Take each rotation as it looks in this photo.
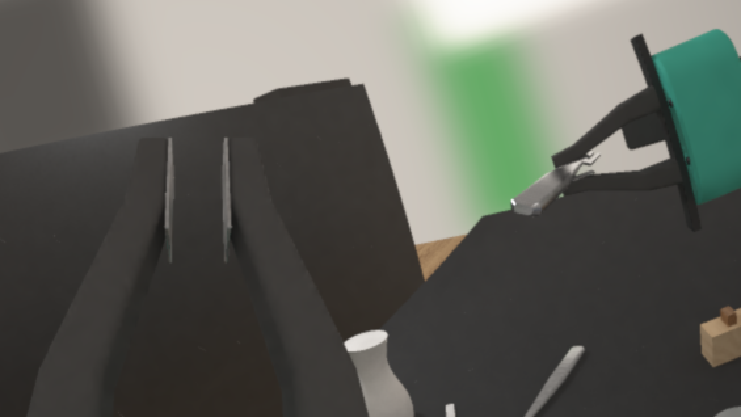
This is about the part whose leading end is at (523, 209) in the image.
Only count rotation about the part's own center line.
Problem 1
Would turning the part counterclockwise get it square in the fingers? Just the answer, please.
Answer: yes
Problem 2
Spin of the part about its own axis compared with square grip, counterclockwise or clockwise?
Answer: clockwise
